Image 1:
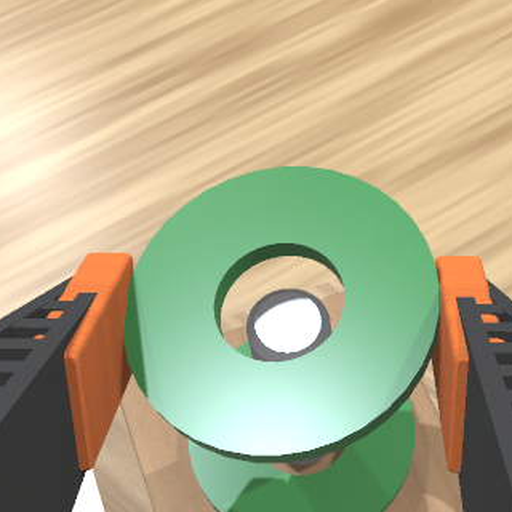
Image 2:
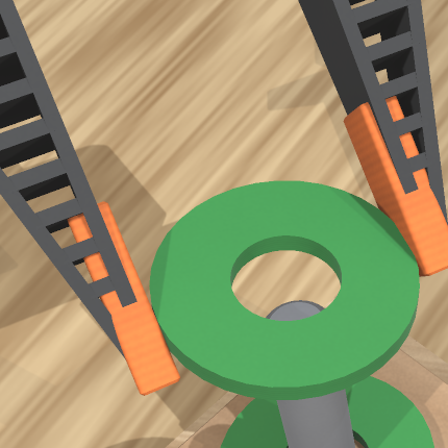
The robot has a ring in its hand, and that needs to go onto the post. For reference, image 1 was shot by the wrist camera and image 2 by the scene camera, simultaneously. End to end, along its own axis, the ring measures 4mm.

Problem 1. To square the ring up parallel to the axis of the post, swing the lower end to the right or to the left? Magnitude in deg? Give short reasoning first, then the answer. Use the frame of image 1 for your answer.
Lower end at [284, 312]
10 mm back along its center line: [270, 281]
If it were straight, that would be at [279, 281]
The difference has a component of 9.2 px to the left
At about 7.2 px/mm, that's 9.2 / 7.2 = 1.3 mm
Its top leans asin(1.3 / 10) = 7° that way, so its lower end points to the right
Final answer: left, 7°
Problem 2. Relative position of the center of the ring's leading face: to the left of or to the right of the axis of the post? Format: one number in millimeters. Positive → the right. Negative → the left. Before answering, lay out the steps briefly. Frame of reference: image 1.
Lower end at [284, 312], post at [288, 322]
Gap along the axis ≈ 7.8 mm
Pushed straight on, it lands at [287, 334]
Its miss has a component of 2.7 px to the left
Scale that way ≈ 6.41 px/mm
Offset = 2.7 / 6.41 = 0.4 mm
Final answer: -0.4
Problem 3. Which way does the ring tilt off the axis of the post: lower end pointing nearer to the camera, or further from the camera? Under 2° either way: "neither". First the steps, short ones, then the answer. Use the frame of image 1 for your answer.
Lower end at [284, 312]
10 mm back along its center line: [270, 281]
If it were straight, that would be at [279, 281]
The difference has a component of 1.3 px further from the camera
At about 6.35 px/mm, that's 1.3 / 6.35 = 0.2 mm
Its top leans asin(0.2 / 10) = 1° that way, so its lower end points nearer to the camera
Final answer: neither
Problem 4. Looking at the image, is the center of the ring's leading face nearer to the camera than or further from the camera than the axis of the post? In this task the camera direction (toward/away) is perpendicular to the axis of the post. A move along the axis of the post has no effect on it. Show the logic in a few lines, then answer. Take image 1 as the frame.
Image 1: lower end at [284, 312], post at [288, 322]
Image 2: lower end at [286, 291], post at [296, 325]
Let g be the gap along the axis, d the offset away from image 1's camera, and s the offset to the right in image 1
s ≈ -0.4 mm
In image 1 it looks 1.4 mm out along the axis: 0.43 g + 0.9 d = 1.4
In image 2 it looks 6.2 mm out along the axis: 0.58 g - 0.76 d - 0.3 s = 6.2
Solving: g = 7.7 mm, d = -2.1 mm
Final answer: nearer
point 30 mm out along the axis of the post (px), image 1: [275, 223]
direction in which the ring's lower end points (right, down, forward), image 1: [0.11, 0.43, 0.90]
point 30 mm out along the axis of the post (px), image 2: [273, 221]
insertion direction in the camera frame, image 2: [0.01, 0.61, 0.79]
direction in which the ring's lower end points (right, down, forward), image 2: [-0.10, 0.65, 0.75]
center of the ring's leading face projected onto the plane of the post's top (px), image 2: [292, 316]
